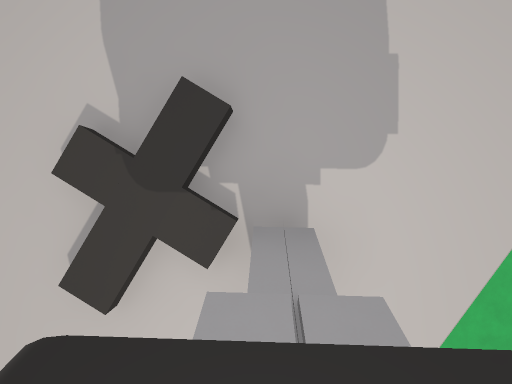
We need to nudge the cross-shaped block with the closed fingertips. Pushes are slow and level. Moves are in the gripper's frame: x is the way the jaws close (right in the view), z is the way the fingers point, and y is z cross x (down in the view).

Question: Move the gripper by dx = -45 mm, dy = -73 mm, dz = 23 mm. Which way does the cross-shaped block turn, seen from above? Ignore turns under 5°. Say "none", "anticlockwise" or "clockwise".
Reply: anticlockwise
